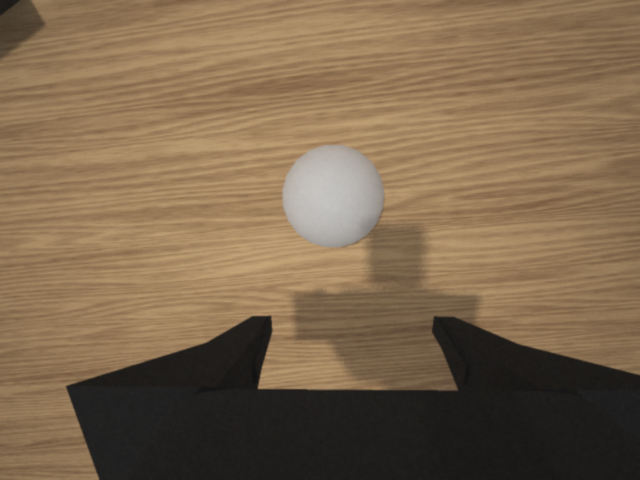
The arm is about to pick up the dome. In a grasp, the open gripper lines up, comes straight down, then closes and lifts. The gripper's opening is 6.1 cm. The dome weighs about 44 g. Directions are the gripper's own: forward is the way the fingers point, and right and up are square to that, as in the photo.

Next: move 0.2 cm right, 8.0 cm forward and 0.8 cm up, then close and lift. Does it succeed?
No.
